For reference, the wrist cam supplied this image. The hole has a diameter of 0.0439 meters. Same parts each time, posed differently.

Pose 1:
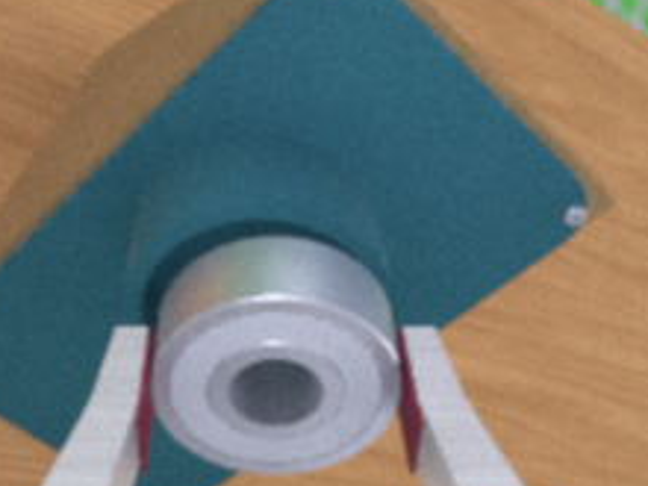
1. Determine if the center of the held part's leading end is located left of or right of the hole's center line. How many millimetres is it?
3.1 mm right
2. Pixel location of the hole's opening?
[258, 317]

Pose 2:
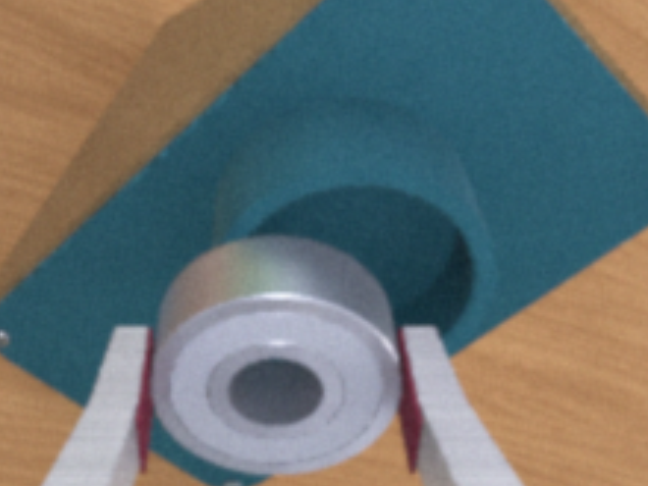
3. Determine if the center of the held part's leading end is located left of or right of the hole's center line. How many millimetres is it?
15.0 mm left
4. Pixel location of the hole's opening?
[352, 289]

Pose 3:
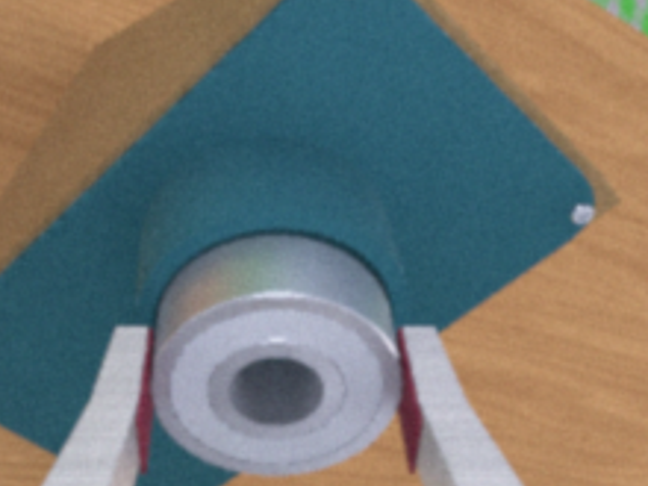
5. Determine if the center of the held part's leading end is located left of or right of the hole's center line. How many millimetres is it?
0.0 mm
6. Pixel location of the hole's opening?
[273, 325]

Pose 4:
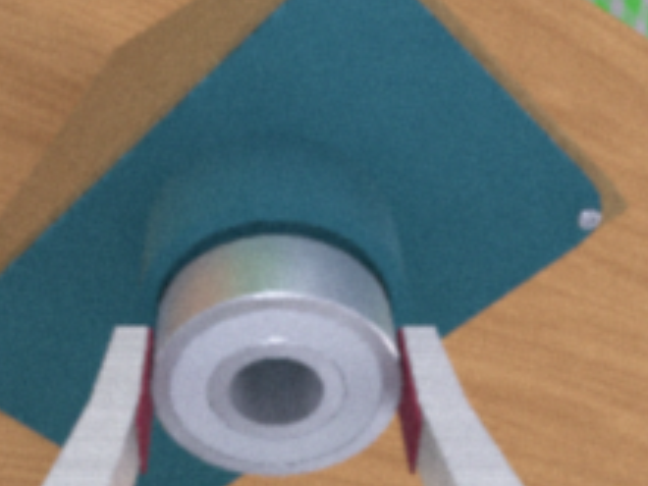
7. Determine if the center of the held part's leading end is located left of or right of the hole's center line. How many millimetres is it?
0.0 mm
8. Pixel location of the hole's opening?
[273, 318]
